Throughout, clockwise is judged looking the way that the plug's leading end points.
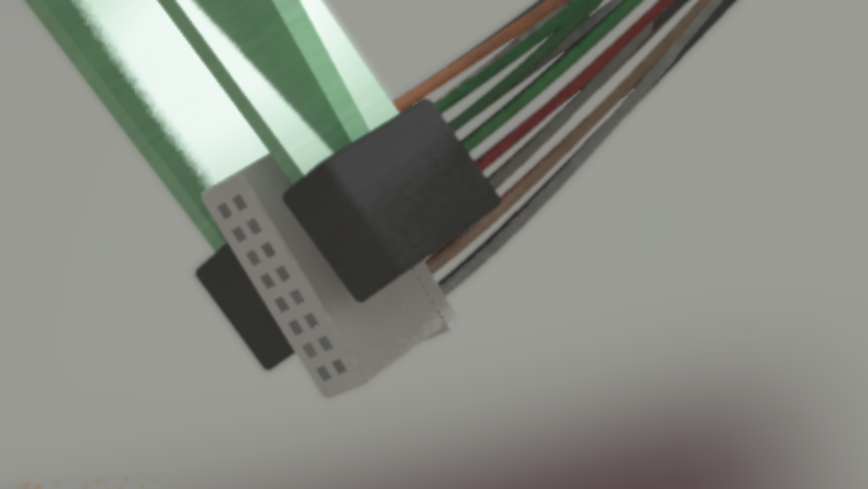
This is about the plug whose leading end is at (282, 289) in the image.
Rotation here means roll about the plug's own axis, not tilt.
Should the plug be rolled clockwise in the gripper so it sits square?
Yes

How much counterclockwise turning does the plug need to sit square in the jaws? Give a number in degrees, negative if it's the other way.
-7.8
